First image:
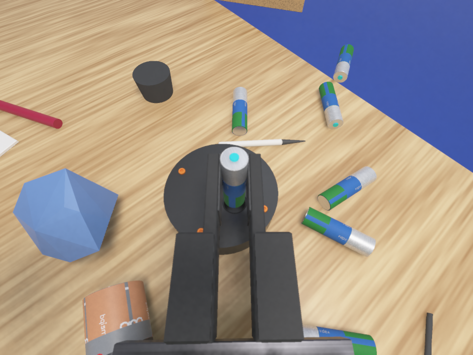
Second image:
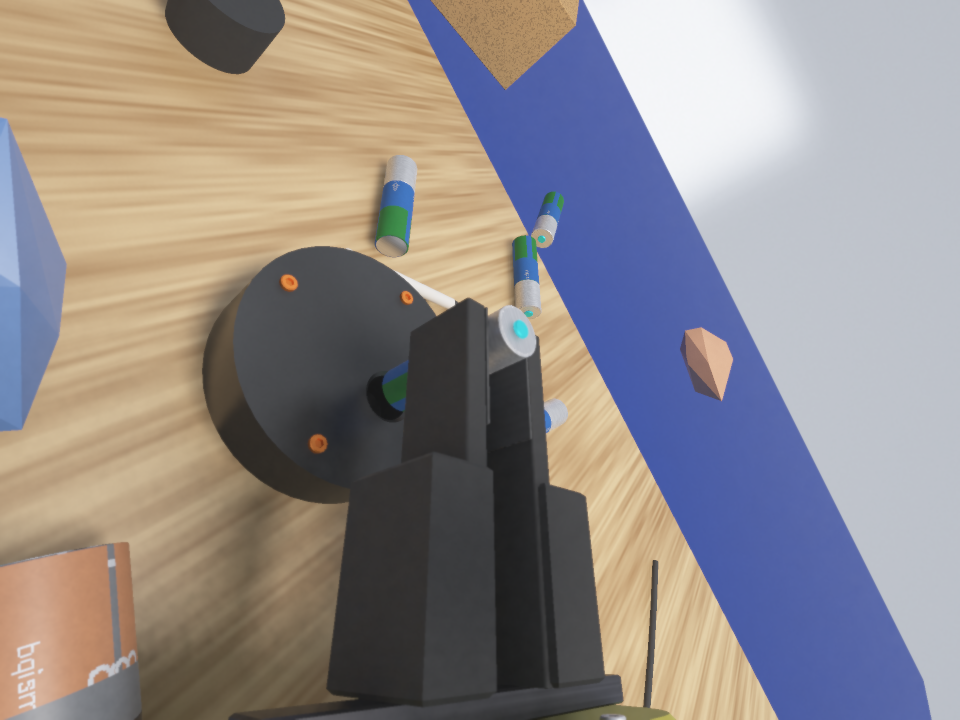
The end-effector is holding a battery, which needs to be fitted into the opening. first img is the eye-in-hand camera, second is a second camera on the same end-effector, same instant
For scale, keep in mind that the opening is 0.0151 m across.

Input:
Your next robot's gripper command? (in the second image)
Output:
It's lined up and straight, so slide it straight in.
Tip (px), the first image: (234, 198)
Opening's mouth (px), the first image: (234, 202)
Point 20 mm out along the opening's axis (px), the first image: (234, 189)
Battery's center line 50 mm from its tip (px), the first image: (234, 158)
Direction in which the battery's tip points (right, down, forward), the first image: [-0.02, 0.48, 0.88]
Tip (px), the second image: (400, 390)
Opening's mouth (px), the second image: (389, 396)
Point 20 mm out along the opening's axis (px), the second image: (428, 376)
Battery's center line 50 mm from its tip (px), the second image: (518, 330)
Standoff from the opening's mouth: 6.4 mm
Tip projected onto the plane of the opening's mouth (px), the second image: (388, 396)
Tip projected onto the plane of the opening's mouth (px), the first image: (234, 201)
